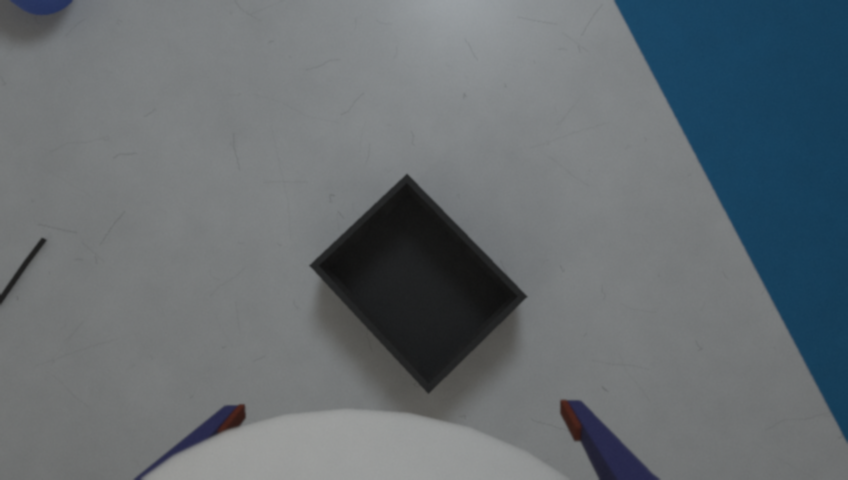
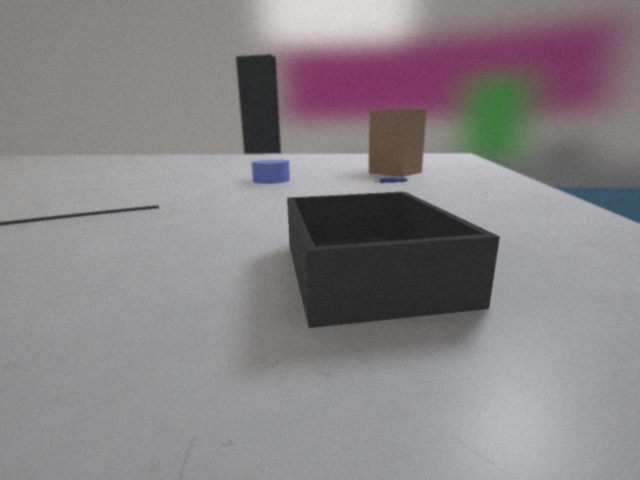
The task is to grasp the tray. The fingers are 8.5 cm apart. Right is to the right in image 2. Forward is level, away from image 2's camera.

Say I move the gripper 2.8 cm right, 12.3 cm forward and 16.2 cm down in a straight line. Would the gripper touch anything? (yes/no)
no
